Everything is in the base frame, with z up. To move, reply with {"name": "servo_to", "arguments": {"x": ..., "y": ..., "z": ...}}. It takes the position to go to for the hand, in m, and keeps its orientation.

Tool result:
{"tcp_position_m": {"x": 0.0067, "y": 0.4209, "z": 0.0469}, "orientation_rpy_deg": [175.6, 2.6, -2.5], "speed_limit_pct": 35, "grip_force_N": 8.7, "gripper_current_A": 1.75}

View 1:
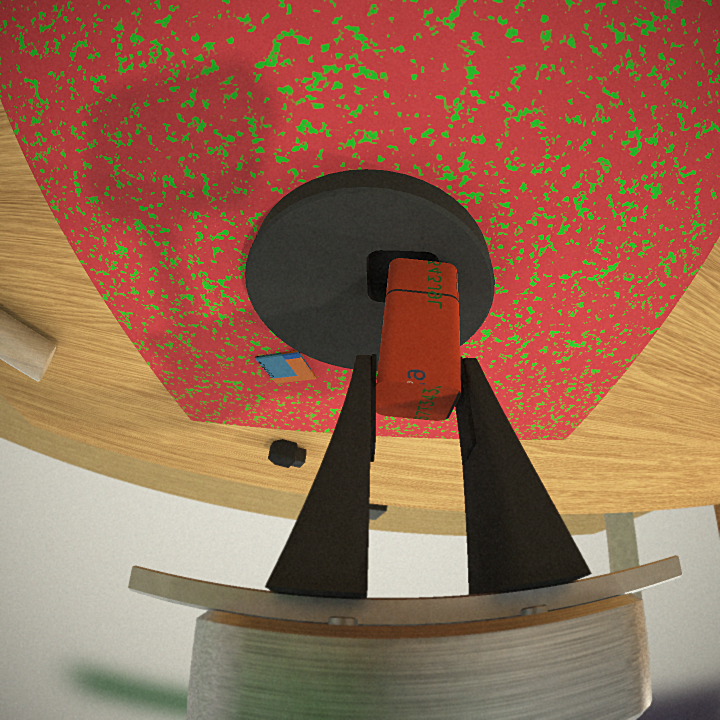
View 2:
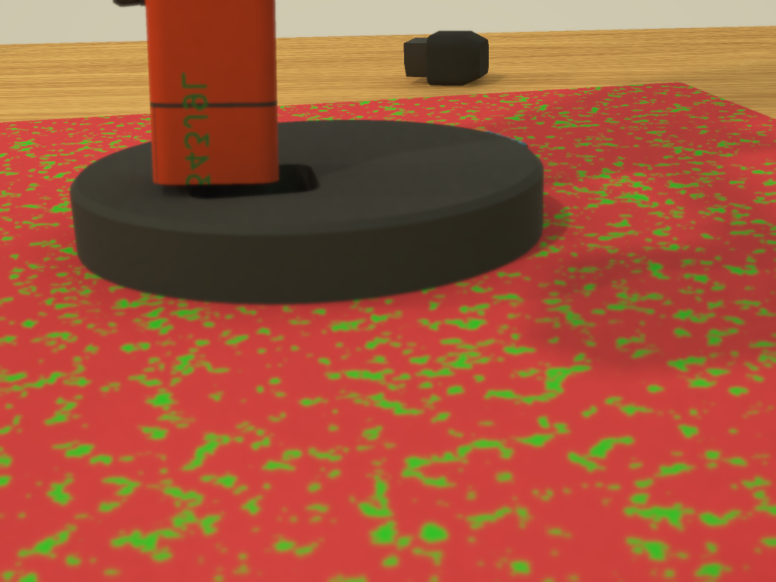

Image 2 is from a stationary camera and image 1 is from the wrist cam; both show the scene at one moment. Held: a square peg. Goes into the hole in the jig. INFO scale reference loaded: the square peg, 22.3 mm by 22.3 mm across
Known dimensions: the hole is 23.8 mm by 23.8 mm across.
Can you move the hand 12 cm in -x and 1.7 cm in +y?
{"name": "servo_to", "arguments": {"x": -0.1133, "y": 0.4379, "z": 0.0469}}
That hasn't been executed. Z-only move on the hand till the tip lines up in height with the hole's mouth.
{"name": "servo_to", "arguments": {"x": 0.0067, "y": 0.4209, "z": 0.0455}}
